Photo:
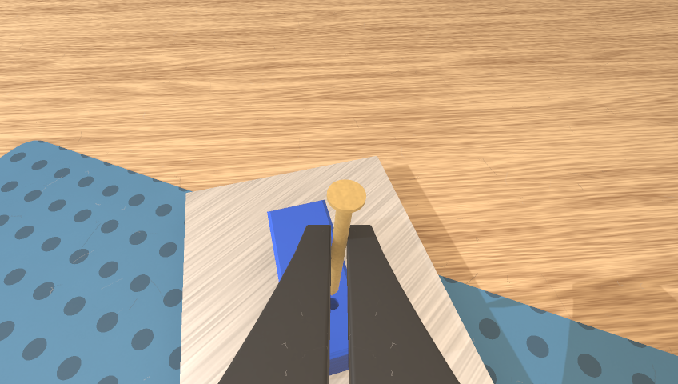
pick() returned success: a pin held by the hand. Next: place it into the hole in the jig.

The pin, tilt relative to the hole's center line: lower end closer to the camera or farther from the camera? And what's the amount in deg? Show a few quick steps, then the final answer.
If it were straight, the pin would be seen about 23° from end-on
It's seen about 22° from end-on
Its tail end leans 23 - 22 = 1° closer to the camera, so its lower end points farther from the camera
=> farther, 1 deg

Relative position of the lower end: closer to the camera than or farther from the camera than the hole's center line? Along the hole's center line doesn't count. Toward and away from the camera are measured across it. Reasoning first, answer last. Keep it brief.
Lower end at [331, 294], hole at [333, 303]
Gap along the axis ≈ 3.2 mm
Pushed straight in, it lands at [331, 298]
Its miss has a component of 5.5 px farther from the camera
Scale that way ≈ 2.8 px/mm
Offset = 5.5 / 2.8 = 2.0 mm
=> farther

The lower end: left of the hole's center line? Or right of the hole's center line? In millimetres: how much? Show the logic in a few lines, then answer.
Lower end at [331, 294], hole at [333, 303]
Gap along the axis ≈ 3.2 mm
Pushed straight in, it lands at [331, 298]
Its miss has a component of 1.0 px left
Scale that way ≈ 2.87 px/mm
Offset = 1.0 / 2.87 = 0.3 mm
=> left, 0.3 mm
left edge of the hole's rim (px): [327, 304]
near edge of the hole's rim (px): [333, 309]
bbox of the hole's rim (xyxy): [327, 298, 339, 309]
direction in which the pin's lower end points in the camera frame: [-0.07, 0.63, 0.77]
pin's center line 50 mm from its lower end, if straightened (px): [328, 203]
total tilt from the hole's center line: 4 deg
